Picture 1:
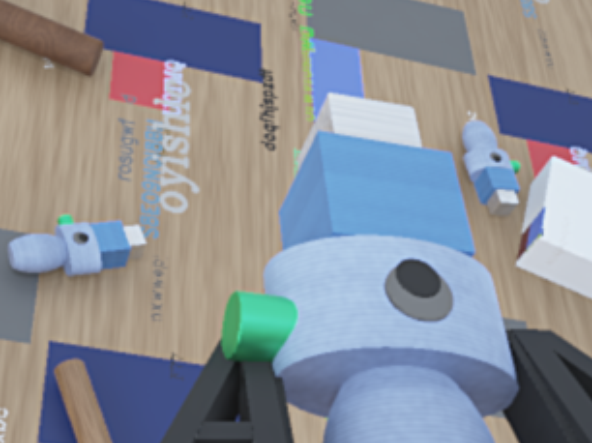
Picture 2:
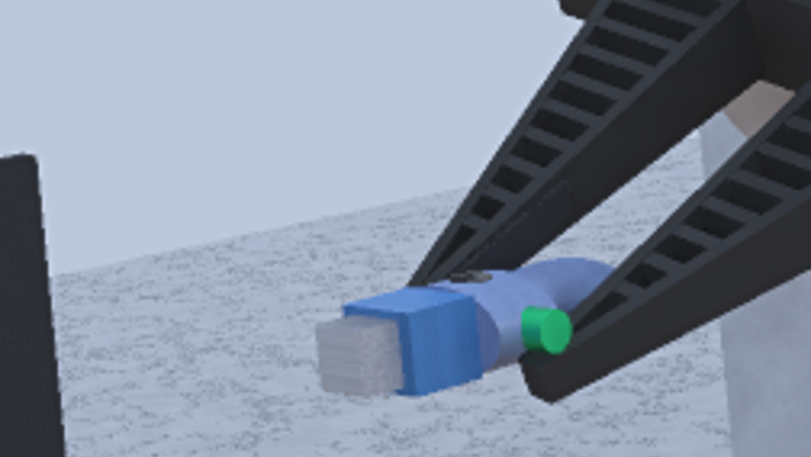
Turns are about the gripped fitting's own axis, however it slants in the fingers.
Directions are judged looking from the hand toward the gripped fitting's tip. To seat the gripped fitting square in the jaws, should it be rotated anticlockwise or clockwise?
anticlockwise
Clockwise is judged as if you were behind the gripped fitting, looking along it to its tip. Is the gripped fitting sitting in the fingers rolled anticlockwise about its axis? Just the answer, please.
no
